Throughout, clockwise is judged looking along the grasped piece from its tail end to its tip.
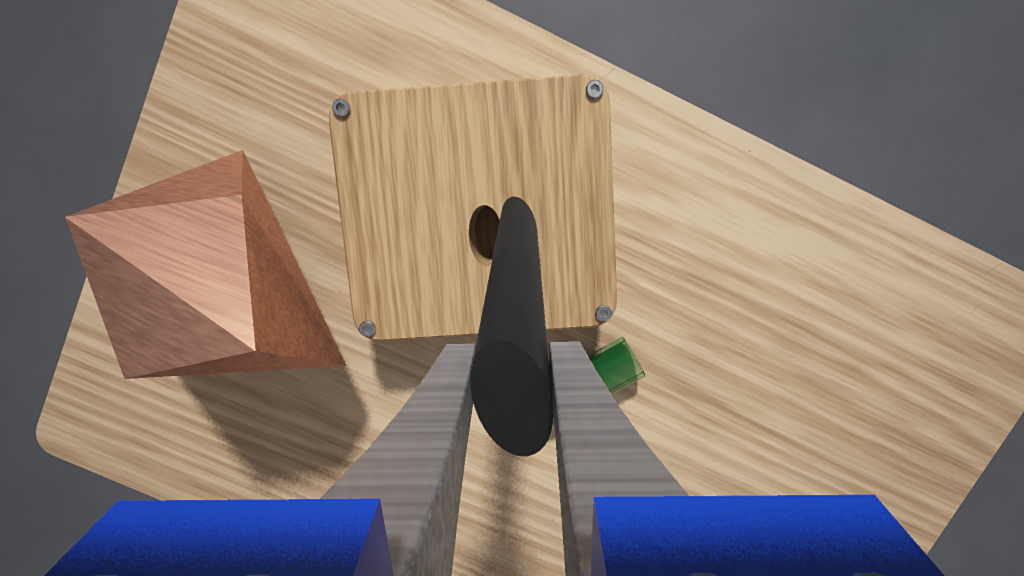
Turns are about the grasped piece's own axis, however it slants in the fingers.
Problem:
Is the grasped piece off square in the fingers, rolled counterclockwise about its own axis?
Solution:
yes
